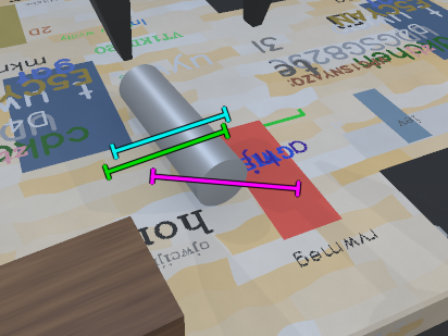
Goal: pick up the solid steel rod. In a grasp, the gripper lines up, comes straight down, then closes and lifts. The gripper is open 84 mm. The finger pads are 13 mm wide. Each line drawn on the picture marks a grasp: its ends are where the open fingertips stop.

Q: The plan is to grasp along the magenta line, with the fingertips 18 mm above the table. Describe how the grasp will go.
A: It slips out as the fingers close.
